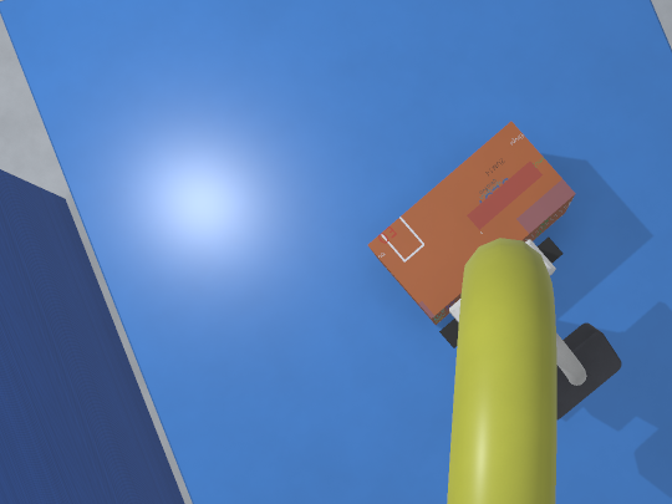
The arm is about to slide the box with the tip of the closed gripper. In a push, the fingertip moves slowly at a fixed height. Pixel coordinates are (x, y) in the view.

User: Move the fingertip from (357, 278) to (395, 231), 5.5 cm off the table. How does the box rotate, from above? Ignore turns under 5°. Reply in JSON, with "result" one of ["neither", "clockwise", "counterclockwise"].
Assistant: {"result": "clockwise"}
